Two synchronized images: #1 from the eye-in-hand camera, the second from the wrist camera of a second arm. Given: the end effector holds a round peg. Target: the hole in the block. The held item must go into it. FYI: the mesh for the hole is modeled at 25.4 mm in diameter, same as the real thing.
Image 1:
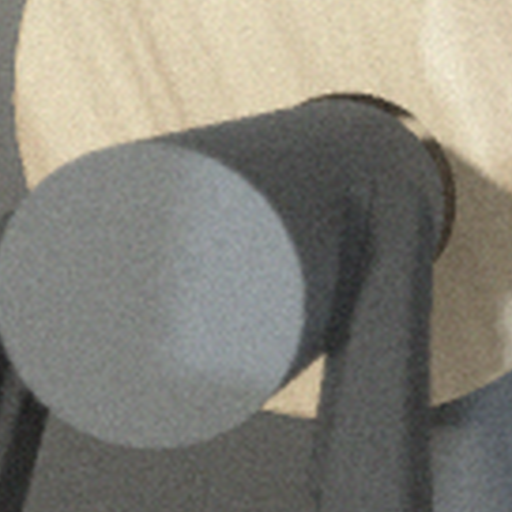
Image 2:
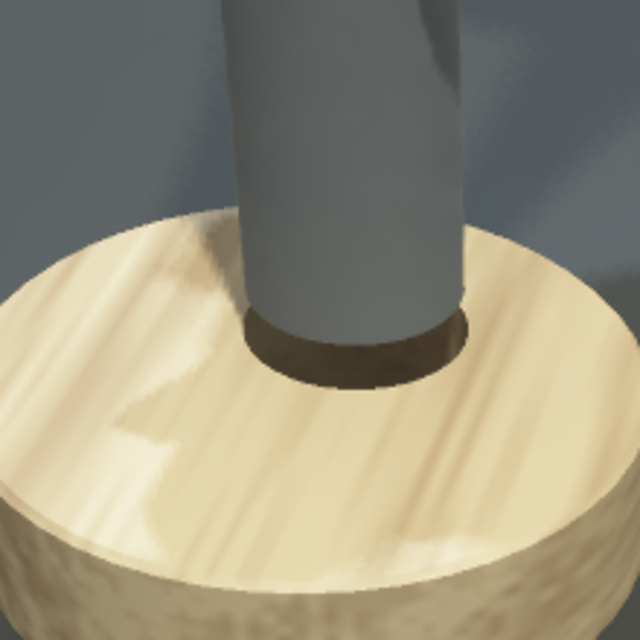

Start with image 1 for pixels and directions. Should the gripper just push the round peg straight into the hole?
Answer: Yes. It's lined up and straight, so push it straight in.

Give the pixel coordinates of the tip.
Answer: [338, 205]

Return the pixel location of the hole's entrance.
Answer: [349, 198]

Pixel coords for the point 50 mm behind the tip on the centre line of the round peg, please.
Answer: [206, 269]

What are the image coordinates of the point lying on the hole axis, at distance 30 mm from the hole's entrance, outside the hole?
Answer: [281, 230]

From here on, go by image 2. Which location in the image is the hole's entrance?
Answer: [356, 326]

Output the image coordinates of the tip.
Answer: [355, 285]

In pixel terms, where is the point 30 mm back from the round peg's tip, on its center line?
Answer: [342, 34]

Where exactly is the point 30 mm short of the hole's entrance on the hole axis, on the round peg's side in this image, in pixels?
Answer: [345, 83]

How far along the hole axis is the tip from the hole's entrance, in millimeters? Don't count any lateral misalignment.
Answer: 5.4 mm

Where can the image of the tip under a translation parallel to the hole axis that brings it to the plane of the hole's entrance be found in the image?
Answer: [357, 326]

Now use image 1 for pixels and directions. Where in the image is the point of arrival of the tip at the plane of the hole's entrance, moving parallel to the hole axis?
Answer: [349, 200]
